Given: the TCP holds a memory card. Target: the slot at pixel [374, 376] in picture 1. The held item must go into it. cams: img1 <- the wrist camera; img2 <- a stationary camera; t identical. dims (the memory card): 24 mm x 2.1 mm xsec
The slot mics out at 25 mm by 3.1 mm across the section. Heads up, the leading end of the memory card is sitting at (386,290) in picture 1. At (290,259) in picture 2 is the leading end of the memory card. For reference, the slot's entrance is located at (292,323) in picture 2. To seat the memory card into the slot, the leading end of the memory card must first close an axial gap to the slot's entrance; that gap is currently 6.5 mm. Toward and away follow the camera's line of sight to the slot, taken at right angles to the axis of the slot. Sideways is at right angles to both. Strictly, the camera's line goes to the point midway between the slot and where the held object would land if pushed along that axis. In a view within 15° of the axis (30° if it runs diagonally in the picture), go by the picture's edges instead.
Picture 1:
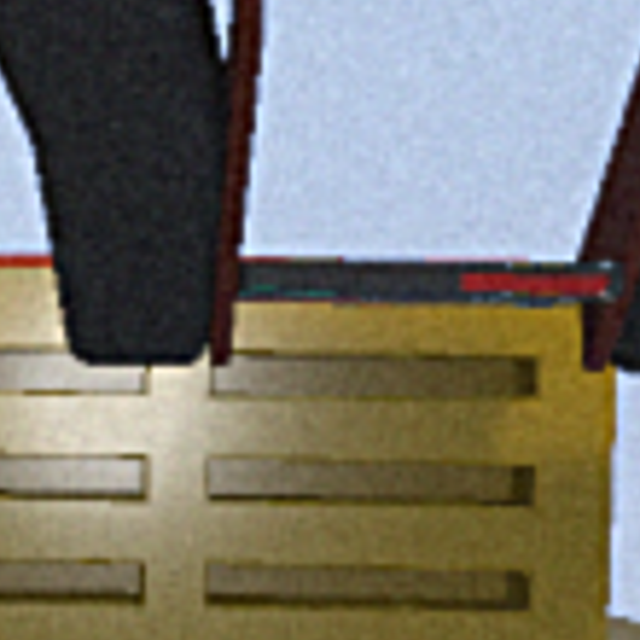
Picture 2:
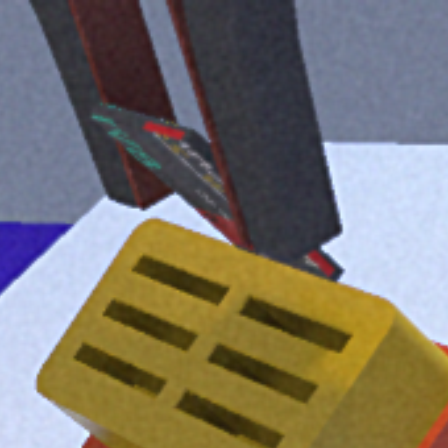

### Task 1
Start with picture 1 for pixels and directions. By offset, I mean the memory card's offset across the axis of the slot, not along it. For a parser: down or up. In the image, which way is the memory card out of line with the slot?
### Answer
up

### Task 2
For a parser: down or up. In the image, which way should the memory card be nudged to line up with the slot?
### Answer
down

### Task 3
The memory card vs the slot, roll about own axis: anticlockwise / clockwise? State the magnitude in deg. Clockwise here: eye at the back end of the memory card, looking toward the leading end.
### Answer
0°

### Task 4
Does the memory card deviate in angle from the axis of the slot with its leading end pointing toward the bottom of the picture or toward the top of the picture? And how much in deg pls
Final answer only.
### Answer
1° up

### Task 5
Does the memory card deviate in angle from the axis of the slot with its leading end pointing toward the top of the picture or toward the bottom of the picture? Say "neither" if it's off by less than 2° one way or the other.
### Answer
neither

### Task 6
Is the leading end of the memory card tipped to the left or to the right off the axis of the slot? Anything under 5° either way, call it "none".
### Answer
none
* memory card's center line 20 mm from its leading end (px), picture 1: (414,282)
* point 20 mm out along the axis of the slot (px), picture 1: (402,374)
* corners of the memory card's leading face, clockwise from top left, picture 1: (225,273), (549,279), (548,307), (224,302)
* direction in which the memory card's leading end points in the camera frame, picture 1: [0.04, -0.10, 0.99]
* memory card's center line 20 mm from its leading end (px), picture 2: (198,175)
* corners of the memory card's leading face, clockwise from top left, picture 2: (246,237), (346,271), (337,284), (238,249)
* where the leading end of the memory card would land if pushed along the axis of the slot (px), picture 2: (317,285)
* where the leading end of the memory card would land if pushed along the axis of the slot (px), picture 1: (377,293)
